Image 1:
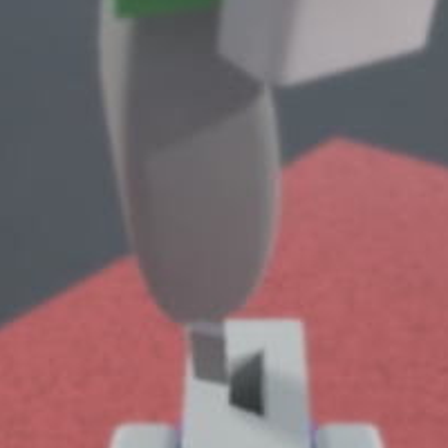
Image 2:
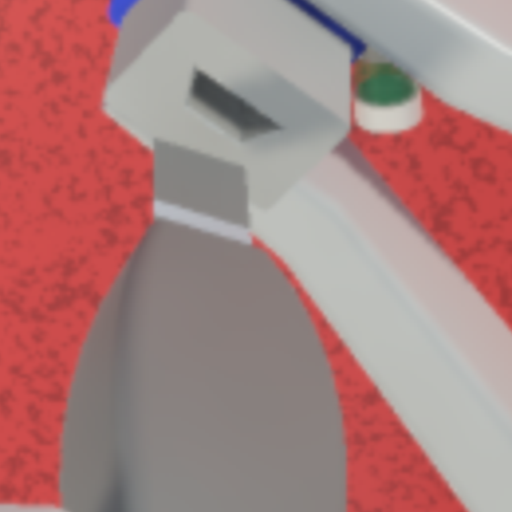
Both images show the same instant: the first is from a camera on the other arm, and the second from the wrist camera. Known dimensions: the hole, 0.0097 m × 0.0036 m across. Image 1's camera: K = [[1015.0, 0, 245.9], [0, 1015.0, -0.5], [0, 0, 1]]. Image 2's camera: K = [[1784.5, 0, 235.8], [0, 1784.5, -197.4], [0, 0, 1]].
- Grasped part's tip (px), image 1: (205, 355)
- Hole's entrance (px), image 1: (246, 381)
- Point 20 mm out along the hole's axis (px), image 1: (246, 217)
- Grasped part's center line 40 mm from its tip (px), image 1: (178, 30)
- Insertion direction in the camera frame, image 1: [0.00, 0.93, 0.38]
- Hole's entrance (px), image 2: (226, 112)
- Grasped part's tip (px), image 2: (192, 163)
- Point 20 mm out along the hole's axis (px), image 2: (207, 261)
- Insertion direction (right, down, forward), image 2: [0.07, -0.42, 0.90]
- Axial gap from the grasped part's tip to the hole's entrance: 3.2 mm
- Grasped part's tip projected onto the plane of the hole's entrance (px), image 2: (195, 141)
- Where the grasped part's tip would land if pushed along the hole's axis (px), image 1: (205, 379)
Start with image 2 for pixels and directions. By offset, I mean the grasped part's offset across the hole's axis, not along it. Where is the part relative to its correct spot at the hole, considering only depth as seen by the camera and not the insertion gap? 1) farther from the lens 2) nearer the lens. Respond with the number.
1
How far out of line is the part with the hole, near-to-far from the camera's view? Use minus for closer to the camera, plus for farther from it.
+3.5 mm
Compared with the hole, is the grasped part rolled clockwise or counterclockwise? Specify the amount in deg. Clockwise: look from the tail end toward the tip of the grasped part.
Counterclockwise, 12 degrees
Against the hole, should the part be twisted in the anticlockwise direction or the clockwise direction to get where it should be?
clockwise
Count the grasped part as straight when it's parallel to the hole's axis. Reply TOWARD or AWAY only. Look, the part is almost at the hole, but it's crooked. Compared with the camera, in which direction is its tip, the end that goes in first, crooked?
TOWARD
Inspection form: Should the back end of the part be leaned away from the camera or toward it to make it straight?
The back end should be leaned 7° toward the camera.
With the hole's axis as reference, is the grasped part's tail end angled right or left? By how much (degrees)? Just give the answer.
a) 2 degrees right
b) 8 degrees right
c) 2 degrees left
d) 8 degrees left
b
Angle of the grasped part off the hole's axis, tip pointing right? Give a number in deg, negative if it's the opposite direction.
-8
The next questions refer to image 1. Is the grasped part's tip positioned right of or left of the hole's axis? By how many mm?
Left, 4.2 mm
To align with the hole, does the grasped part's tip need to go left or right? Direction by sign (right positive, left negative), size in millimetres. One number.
4.2
